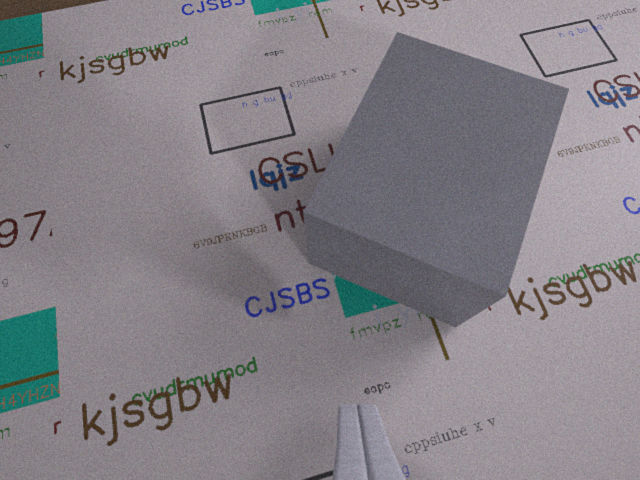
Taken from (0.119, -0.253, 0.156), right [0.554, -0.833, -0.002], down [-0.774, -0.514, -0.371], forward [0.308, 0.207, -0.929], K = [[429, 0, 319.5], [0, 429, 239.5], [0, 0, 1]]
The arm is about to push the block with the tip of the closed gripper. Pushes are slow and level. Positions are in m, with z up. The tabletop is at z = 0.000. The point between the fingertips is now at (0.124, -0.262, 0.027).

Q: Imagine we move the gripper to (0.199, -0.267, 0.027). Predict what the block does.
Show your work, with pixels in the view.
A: The push goes from (356, 414) to (489, 218).
In the view, it goes mostly up.
The center of mass is at (427, 183). Projected to the push's height, it's at (430, 176).
The push's line passes right of the center of mass.
Pushing up, right of the center of mass, turns it counterclockwise.
Answer: It slides, and turns counterclockwise by about 30° (seen from above).

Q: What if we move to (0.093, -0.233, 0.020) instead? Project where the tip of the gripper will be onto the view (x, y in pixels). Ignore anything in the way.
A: (210, 450)

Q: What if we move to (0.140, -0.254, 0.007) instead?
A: (356, 358)

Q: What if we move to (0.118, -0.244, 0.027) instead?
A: (291, 396)
